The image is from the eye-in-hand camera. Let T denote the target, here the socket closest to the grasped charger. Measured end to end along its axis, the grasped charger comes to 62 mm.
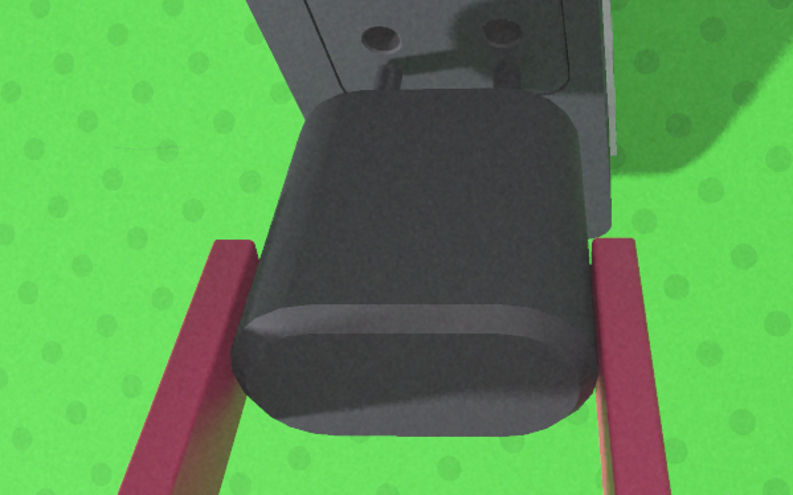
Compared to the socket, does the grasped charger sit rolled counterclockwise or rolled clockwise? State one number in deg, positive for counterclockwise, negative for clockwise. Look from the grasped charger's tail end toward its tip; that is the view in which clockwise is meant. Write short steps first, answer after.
Across its tip, its midline runs from (376, 73) to (520, 71)
Matched to the socket, that would run from (377, 79) to (519, 65)
So it's rolled about 6° clockwise
So: -6
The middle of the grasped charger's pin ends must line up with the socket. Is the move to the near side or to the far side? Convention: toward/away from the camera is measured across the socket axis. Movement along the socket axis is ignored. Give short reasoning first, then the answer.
Tip at (448, 72), socket at (441, 37)
Gap along the axis ≈ 1.0 mm
Pushed straight in, it lands at (448, 68)
Its miss has a component of 29.7 px to the far side
Scale that way ≈ 4.22 px/mm
Offset = 29.7 / 4.22 = 7.0 mm
So: near side
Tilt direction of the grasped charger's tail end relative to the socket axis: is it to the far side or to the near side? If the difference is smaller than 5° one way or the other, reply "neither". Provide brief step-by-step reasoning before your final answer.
If it were straight, the grasped charger would be seen about 50° from end-on
It's seen about 33° from end-on
Its tail end leans 50 - 33 = 17° to the near side, so its tip points to the far side
So: near side
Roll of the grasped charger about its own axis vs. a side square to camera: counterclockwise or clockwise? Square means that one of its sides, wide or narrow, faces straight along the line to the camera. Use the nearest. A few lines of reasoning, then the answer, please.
Across its tip, its midline runs from (376, 73) to (520, 71)
Square to the camera, that would run from (376, 64) to (519, 81)
So it's rolled about 9° counterclockwise
So: counterclockwise
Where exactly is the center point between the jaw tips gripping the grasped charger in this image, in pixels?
(425, 273)
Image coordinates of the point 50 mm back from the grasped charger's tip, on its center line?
(421, 304)
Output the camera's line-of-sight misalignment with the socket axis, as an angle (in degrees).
47°
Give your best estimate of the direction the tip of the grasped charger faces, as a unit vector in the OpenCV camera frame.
[0.03, -0.63, 0.78]
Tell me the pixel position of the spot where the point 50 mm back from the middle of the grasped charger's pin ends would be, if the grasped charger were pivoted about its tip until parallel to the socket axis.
(416, 366)
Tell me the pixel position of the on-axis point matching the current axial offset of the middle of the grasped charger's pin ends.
(440, 41)
